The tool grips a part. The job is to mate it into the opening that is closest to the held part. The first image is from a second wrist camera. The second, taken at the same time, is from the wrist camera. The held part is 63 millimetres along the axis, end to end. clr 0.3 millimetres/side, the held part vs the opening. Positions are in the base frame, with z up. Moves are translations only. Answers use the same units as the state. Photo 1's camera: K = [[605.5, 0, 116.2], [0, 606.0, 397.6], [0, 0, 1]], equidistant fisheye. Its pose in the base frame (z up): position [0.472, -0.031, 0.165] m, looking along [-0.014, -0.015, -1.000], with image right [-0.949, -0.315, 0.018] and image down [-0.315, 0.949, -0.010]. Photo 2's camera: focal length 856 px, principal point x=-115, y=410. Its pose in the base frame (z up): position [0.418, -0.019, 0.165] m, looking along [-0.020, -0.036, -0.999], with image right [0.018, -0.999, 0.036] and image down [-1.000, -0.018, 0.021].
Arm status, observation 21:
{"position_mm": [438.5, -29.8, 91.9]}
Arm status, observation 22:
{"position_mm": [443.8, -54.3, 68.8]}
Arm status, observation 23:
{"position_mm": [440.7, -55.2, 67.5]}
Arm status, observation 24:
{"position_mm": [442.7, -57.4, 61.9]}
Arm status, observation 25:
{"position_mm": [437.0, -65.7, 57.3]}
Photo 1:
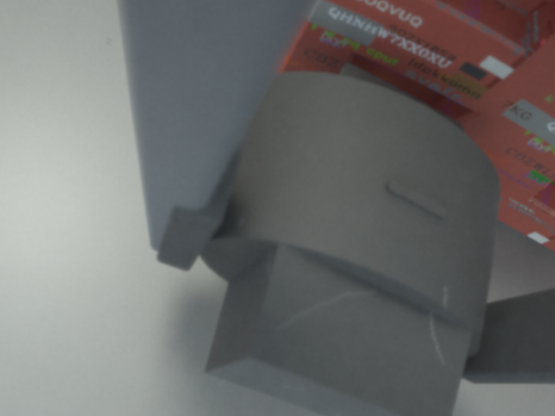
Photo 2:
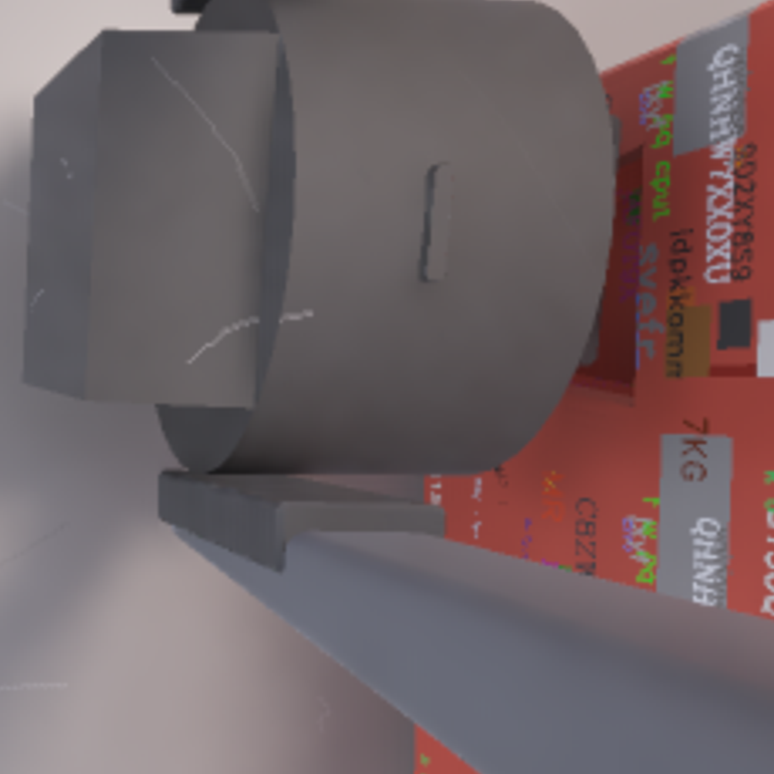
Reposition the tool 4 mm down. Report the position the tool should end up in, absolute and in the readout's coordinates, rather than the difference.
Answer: [437.0, -65.7, 53.3]

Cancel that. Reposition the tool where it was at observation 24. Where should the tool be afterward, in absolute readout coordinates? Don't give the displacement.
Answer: [442.7, -57.4, 61.9]

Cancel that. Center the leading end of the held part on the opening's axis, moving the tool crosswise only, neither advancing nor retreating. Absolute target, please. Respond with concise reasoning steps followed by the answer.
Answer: Now at [437.0, -65.7, 57.3]
Move by [-4.0, 0.0, -4.6]
x: 437.0 - 4.0 = 433.0
y: -65.7 + 0.0 = -65.7
z: 57.3 - 4.6 = 52.7
So: [433.0, -65.7, 52.7]
